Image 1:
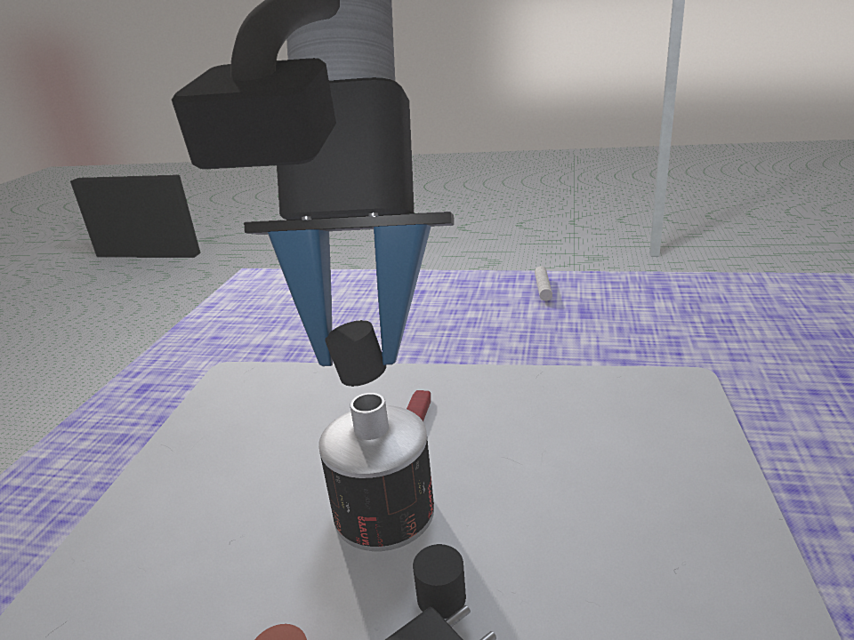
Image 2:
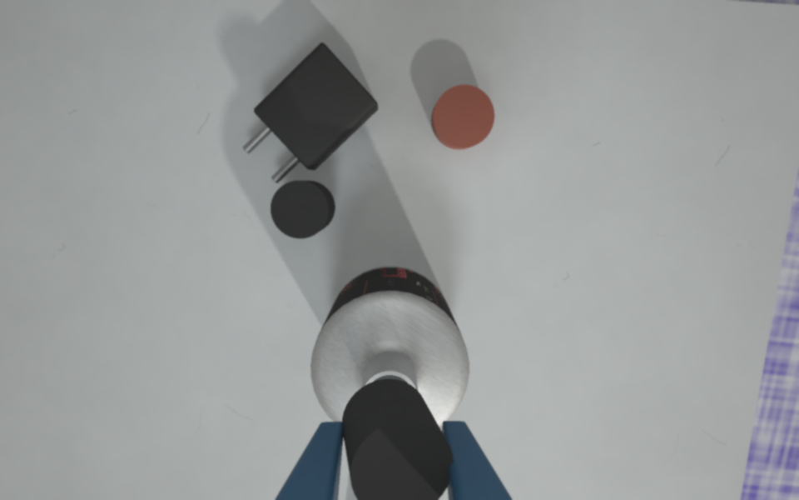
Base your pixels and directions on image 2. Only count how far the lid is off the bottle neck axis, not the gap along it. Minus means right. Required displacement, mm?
-1 mm
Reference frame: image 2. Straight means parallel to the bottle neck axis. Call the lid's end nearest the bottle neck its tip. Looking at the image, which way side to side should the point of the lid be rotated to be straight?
Right
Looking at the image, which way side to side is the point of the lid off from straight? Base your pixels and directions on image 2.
Left
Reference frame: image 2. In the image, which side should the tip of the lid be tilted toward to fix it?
Right
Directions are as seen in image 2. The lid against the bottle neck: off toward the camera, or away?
toward the camera
